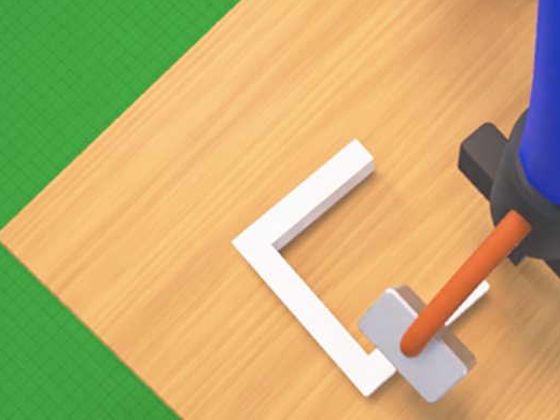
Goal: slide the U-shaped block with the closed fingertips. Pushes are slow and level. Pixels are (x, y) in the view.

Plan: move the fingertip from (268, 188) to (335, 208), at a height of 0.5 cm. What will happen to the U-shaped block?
It slides, and turns clockwise by about 10° (seen from above).
